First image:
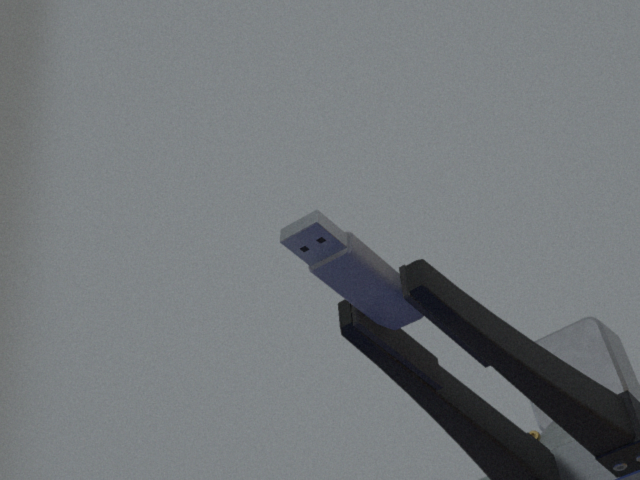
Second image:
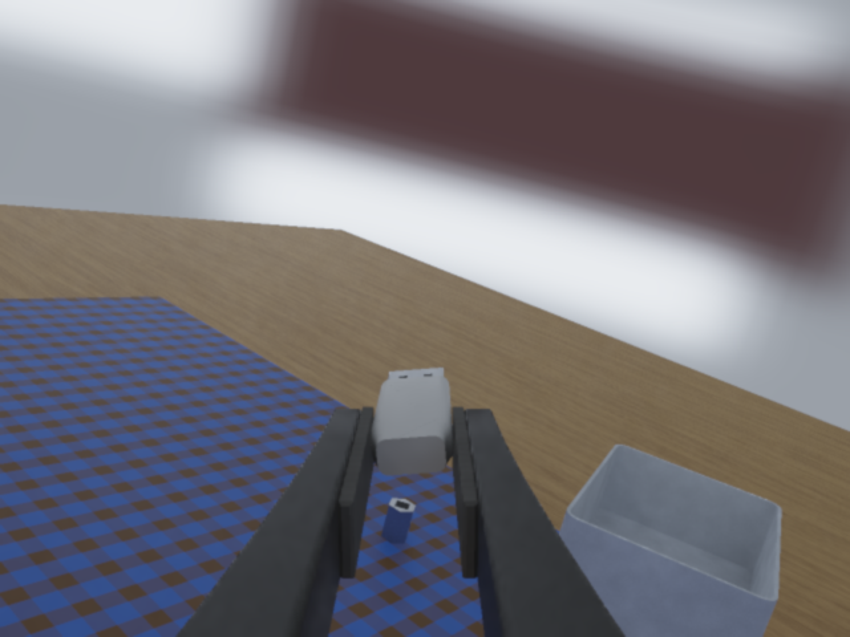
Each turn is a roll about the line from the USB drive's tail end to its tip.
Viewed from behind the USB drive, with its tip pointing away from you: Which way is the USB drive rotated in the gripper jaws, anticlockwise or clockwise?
anticlockwise
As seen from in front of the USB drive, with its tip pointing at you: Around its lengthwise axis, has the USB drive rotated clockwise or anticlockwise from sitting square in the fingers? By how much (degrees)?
5° clockwise
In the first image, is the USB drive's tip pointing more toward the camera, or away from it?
toward
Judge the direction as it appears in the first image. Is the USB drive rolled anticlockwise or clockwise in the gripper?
clockwise
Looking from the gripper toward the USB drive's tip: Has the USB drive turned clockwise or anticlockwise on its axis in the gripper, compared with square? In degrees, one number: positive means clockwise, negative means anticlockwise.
-5
